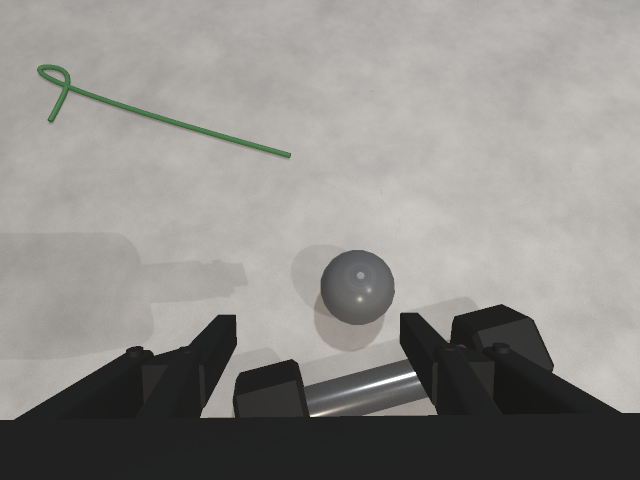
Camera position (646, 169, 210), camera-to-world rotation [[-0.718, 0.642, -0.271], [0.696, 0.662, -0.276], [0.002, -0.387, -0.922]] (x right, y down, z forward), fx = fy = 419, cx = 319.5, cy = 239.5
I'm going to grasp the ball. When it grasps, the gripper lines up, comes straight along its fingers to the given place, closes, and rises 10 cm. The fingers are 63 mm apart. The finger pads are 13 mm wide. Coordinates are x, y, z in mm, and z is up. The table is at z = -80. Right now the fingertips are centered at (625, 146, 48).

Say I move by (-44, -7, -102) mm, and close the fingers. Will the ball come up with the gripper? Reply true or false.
true

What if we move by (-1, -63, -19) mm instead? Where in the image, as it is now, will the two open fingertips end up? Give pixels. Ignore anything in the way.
(158, 239) and (293, 237)

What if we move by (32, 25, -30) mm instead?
(228, 440) and (381, 438)

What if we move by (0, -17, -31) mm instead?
(224, 315) and (360, 314)
